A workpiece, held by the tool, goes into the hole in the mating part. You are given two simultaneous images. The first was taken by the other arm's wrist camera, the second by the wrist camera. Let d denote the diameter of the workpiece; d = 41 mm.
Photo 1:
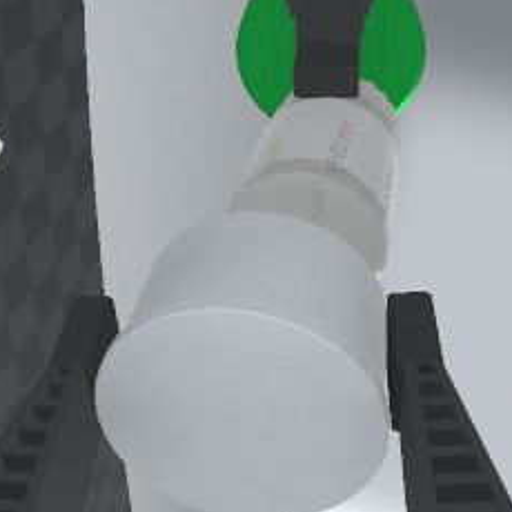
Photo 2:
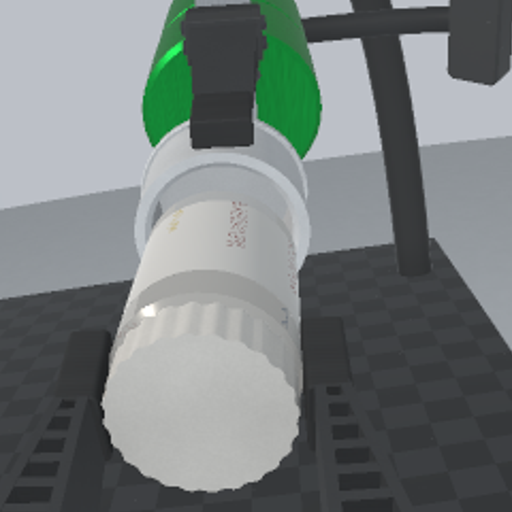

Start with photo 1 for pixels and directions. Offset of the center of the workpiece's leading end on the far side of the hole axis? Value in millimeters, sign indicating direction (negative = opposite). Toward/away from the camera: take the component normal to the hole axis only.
-2
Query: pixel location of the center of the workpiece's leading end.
(301, 251)
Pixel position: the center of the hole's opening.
(265, 316)
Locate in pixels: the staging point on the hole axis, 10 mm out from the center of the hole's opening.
(271, 289)
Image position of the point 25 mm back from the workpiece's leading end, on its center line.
(316, 202)
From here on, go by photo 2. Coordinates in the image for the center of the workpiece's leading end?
(221, 257)
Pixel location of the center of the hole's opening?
(222, 234)
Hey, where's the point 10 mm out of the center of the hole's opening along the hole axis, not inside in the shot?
(221, 249)
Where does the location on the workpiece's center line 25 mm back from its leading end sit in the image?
(215, 301)
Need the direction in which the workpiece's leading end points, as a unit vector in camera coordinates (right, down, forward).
[-0.01, -0.48, 0.88]
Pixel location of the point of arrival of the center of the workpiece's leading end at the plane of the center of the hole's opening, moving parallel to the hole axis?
(223, 220)
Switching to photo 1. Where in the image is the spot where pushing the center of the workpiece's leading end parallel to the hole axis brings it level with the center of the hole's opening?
(287, 315)
